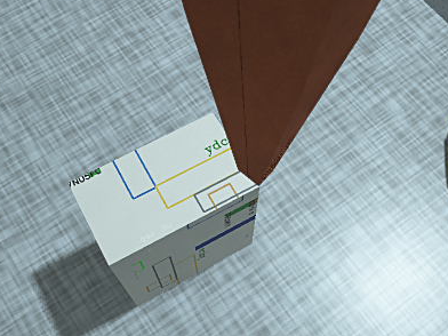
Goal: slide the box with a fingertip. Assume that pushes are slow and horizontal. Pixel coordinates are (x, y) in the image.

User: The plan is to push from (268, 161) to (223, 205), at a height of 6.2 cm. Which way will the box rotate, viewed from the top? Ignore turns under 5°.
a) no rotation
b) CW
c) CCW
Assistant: b
